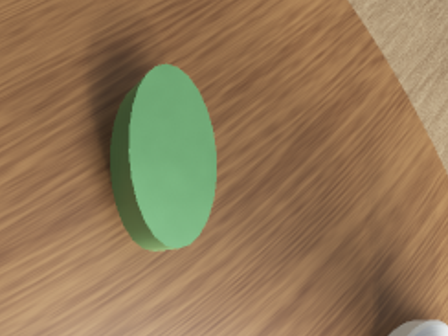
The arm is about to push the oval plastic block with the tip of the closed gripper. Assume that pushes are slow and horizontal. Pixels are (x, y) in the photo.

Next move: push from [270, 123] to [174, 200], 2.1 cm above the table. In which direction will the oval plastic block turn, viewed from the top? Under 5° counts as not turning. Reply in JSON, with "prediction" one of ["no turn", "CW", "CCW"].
{"prediction": "CW"}
